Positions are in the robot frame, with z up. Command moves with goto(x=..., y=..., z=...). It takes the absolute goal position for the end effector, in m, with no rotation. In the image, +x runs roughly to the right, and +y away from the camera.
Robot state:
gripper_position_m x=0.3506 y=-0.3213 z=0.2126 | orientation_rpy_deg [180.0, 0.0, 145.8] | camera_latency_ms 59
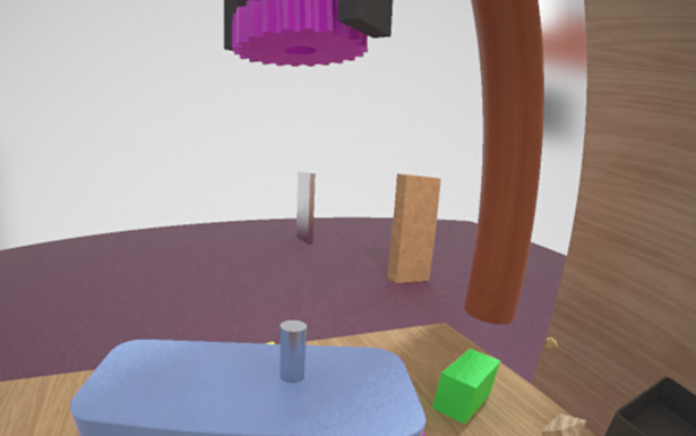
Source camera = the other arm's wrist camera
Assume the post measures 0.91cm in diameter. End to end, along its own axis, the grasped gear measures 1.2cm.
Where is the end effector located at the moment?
x=0.3506 y=-0.3213 z=0.2126
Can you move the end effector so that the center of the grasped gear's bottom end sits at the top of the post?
goto(x=0.3505, y=-0.3213, z=0.1226)
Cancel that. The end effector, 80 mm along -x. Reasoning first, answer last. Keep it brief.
Now at x=0.3506 y=-0.3213 z=0.2126
Move by x=-0.0800 y=0.0000 z=0.0000
x: 0.3506 - 0.0800 = 0.2706
y: -0.3213 + 0.0000 = -0.3213
z: 0.2126 + 0.0000 = 0.2126
Answer: goto(x=0.2706, y=-0.3213, z=0.2126)
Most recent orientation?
[180.0, 0.0, 145.8]
